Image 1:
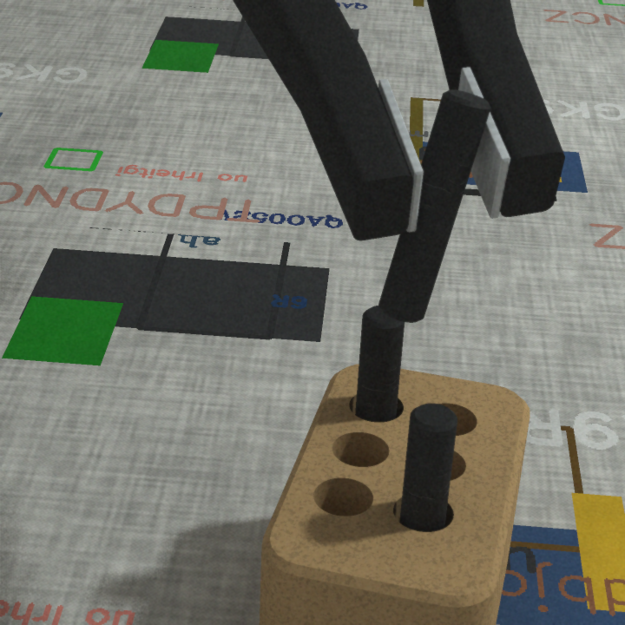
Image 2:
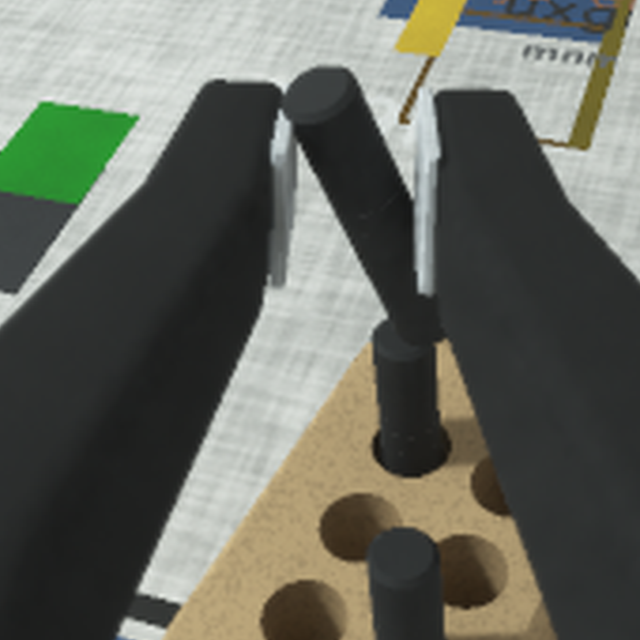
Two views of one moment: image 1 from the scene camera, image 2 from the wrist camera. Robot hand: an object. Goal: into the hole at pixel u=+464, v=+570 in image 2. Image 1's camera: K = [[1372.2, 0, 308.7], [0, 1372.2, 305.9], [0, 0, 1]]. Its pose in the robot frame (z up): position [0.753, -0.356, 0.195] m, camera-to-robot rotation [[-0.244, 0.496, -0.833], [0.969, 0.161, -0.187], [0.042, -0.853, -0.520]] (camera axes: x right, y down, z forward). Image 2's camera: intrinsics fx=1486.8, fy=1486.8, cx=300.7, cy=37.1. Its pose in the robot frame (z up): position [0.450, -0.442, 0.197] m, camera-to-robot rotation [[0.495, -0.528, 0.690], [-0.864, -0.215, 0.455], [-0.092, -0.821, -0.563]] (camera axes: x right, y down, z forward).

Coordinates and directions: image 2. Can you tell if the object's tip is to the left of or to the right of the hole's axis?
left

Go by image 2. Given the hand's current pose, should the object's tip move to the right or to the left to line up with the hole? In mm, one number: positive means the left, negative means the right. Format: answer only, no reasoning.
-2.5

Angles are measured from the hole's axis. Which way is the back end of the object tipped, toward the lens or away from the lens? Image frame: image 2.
Toward the lens

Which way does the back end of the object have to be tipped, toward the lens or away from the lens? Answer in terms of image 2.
Away from the lens

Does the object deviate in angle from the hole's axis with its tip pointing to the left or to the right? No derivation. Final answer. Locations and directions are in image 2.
right

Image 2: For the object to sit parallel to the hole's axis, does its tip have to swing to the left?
yes

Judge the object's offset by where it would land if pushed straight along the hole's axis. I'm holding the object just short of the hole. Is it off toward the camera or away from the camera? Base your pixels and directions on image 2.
It's off away from the camera.
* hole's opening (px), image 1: [360, 449]
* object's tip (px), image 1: [400, 314]
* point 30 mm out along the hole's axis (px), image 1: [371, 312]
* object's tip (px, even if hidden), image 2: [430, 321]
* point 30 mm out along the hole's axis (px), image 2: [456, 402]
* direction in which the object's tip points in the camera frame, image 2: [0.34, 0.71, 0.61]
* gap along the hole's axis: 34.4 mm
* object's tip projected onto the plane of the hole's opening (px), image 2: [442, 515]
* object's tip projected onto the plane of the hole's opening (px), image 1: [385, 475]
